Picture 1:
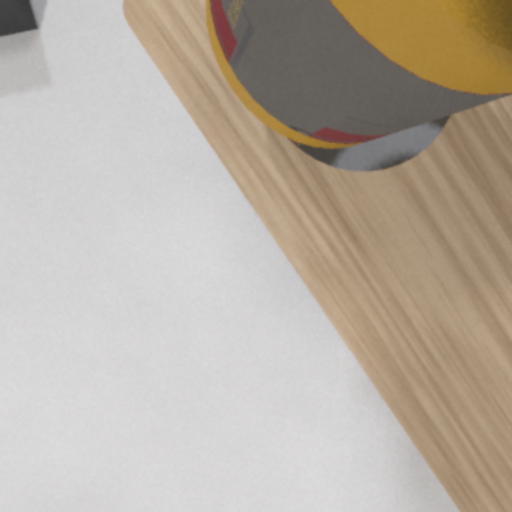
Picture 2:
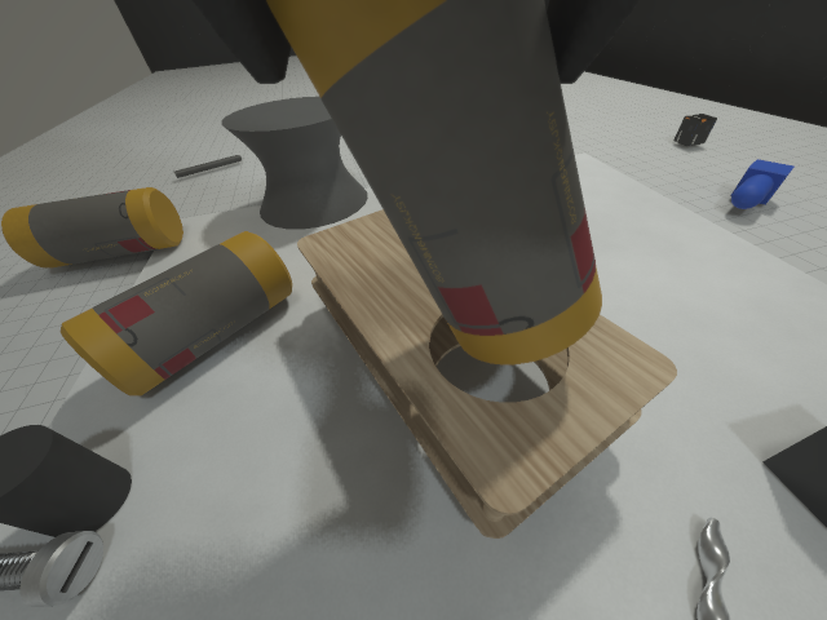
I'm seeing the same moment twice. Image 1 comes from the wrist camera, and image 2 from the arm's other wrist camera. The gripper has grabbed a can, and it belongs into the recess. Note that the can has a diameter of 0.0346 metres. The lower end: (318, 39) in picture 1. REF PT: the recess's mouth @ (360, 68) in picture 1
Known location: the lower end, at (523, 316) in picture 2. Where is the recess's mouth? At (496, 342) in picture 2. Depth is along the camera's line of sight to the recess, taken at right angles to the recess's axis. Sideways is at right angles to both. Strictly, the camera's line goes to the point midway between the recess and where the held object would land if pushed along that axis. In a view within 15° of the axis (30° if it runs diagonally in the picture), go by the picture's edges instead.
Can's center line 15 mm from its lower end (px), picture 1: (341, 14)
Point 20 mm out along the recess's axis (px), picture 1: (341, 16)
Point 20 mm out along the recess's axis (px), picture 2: (507, 285)
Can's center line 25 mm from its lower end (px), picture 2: (490, 228)
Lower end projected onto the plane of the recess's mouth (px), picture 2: (517, 343)
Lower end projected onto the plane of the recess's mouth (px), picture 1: (330, 64)
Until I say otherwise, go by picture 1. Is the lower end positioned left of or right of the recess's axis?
Left
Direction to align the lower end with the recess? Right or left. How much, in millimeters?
5 mm right
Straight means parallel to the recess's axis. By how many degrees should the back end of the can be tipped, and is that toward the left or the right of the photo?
19°, toward the left.
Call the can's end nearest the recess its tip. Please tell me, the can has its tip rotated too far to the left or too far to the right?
Too far to the left.
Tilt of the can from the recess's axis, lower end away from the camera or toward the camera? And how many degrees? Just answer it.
17 degrees away
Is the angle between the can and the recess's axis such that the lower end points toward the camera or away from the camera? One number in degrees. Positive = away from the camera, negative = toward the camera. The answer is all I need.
+17
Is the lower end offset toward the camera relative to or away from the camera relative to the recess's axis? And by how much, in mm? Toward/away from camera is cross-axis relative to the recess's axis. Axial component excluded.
3 mm away
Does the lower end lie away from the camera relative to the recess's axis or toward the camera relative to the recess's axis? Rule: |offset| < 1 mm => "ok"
Away
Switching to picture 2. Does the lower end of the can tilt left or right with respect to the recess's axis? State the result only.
Right
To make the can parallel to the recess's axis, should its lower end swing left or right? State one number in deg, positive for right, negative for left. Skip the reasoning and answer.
-25
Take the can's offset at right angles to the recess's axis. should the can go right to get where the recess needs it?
no
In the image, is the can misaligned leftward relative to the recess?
No
